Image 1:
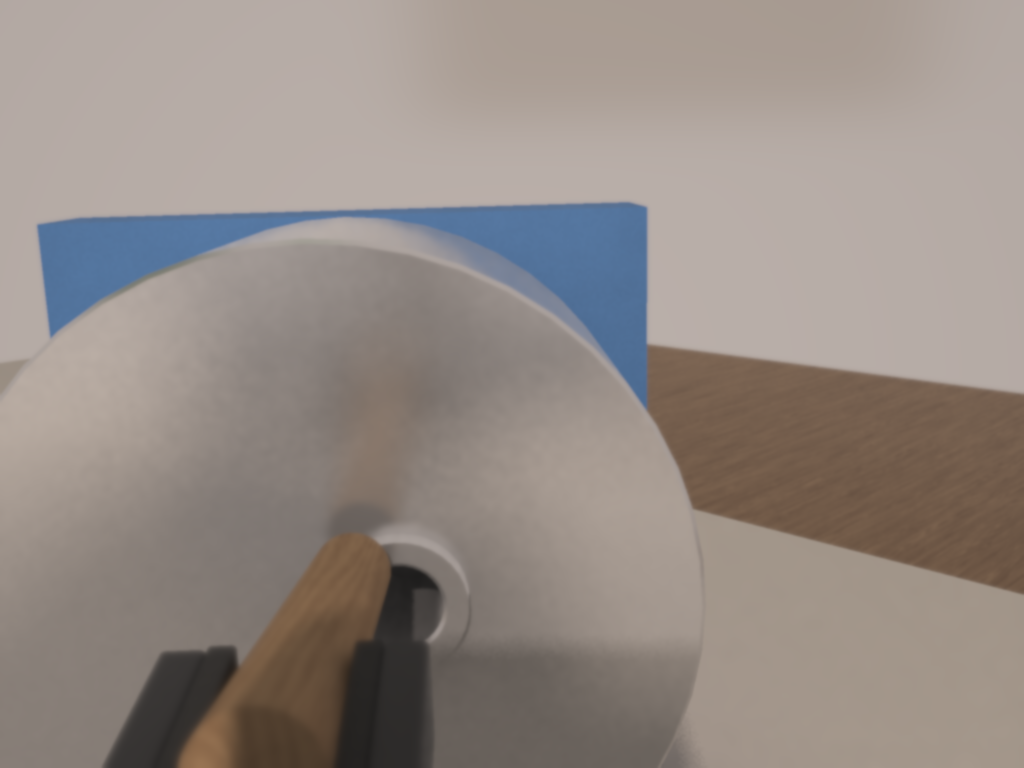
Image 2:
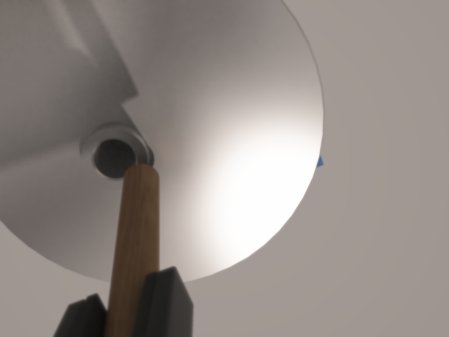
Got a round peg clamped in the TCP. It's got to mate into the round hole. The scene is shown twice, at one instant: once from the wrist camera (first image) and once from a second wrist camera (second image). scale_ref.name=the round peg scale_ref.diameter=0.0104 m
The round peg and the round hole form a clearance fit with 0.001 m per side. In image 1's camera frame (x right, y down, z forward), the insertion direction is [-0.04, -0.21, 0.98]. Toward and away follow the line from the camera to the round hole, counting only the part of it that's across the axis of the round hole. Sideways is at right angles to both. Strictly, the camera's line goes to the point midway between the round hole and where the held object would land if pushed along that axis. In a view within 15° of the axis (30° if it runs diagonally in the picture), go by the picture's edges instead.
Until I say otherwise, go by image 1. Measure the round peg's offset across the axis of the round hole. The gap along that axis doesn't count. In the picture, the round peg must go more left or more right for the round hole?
More right
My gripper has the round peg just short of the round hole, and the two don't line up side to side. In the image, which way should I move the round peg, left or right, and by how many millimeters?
Right, 7.3 mm
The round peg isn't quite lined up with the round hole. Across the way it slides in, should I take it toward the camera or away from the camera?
away
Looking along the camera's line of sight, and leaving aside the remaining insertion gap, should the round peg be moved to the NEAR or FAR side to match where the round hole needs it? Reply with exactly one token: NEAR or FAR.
FAR
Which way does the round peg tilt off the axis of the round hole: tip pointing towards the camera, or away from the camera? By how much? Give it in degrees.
Away, 10°
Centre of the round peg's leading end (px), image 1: (352, 570)
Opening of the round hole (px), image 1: (399, 608)
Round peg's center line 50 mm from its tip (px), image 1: (296, 688)
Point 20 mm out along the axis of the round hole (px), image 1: (389, 677)
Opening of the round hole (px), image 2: (114, 159)
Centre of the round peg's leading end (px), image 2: (141, 179)
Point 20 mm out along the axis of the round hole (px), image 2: (102, 186)
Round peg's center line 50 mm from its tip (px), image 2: (133, 310)
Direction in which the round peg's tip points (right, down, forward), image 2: [-0.11, -0.51, 0.85]
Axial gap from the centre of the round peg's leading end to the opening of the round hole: 3.7 mm
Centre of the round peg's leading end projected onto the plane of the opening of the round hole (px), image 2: (143, 174)
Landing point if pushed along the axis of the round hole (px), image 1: (354, 560)
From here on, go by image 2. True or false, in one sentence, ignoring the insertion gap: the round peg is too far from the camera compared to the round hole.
True, it is too far from the camera.
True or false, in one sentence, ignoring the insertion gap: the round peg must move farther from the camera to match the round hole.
False, it must not move farther from the camera.
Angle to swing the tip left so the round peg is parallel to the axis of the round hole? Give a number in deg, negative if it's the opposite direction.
-6
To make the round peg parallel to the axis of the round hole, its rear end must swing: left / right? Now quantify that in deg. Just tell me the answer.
Left, 6°
